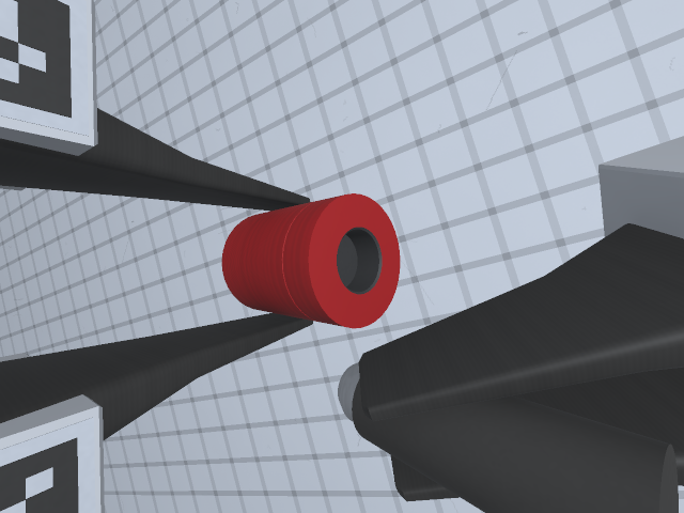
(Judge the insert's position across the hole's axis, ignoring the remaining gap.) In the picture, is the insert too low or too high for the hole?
It's too low in the picture.
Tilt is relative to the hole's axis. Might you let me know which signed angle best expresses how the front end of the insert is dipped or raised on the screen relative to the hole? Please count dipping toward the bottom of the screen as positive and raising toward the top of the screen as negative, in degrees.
-2°
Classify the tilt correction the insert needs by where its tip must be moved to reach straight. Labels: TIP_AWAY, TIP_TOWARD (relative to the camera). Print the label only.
TIP_TOWARD
